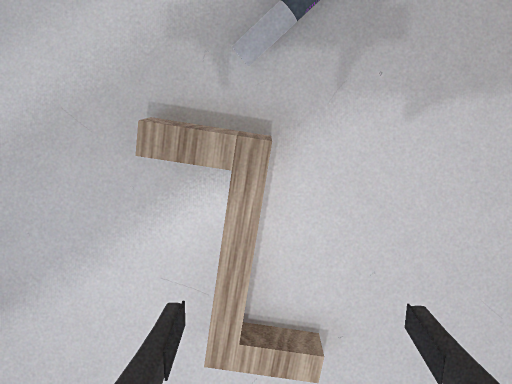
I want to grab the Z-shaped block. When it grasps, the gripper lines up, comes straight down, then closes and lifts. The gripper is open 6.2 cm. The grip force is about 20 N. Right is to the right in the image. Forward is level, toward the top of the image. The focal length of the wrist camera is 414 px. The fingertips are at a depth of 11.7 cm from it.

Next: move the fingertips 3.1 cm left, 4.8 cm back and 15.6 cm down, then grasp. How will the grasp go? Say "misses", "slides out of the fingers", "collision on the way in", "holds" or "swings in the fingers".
holds

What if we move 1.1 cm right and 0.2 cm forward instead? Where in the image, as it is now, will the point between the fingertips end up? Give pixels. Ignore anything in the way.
[335, 307]

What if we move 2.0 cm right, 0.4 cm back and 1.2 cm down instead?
[355, 305]

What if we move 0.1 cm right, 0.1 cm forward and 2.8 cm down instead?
[291, 270]

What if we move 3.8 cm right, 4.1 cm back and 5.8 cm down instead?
[368, 329]

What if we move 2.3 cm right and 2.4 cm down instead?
[357, 277]

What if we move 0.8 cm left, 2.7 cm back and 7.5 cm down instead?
[264, 281]
